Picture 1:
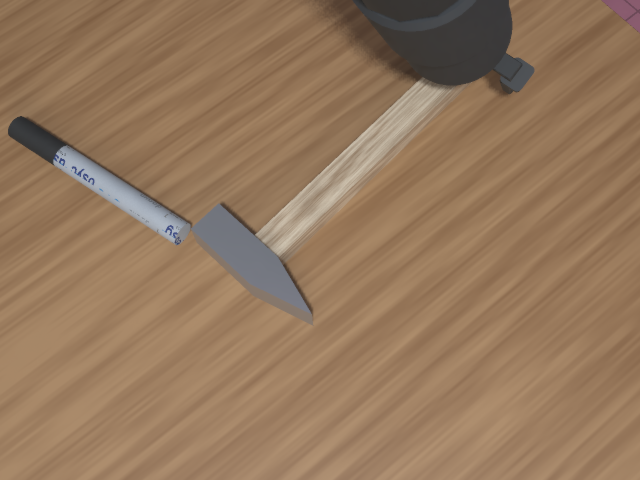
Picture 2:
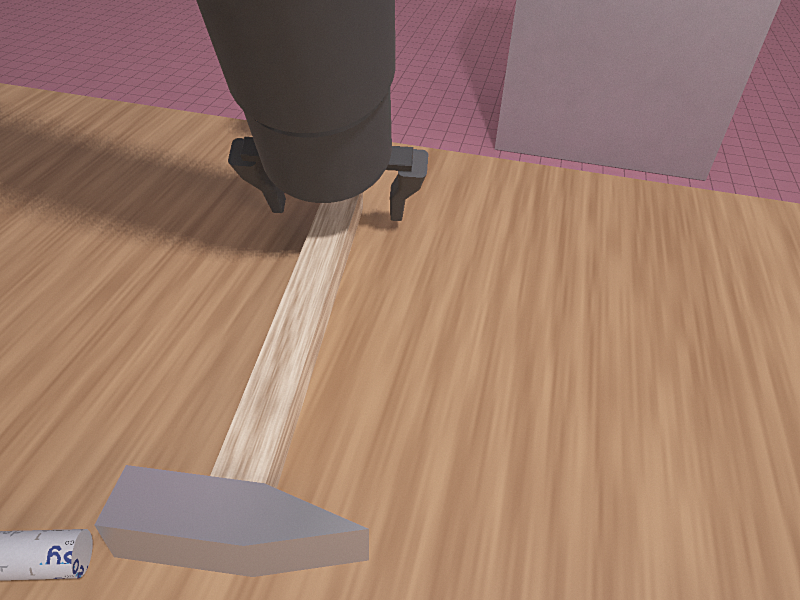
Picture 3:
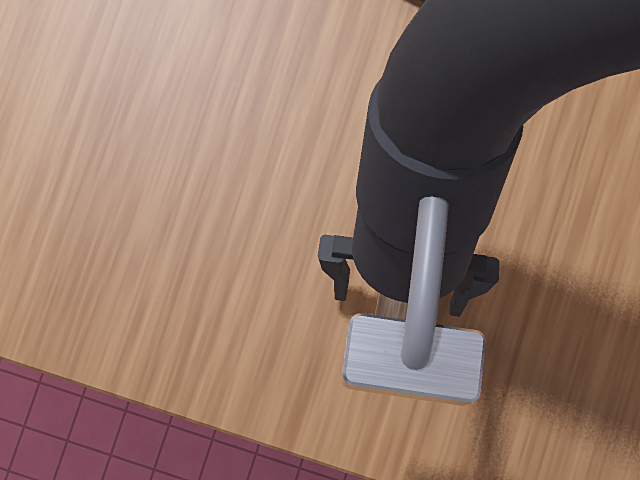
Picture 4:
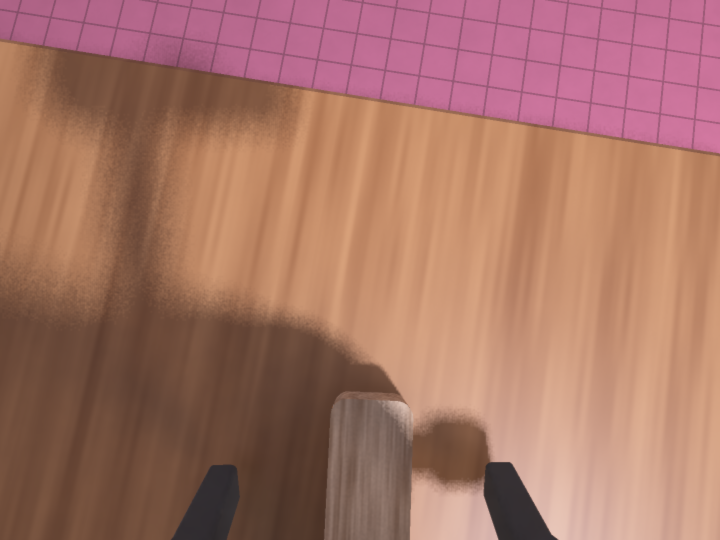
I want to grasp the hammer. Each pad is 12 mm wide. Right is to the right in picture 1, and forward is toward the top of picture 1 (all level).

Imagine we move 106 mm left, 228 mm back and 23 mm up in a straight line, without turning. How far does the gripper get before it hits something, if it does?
About 73 mm
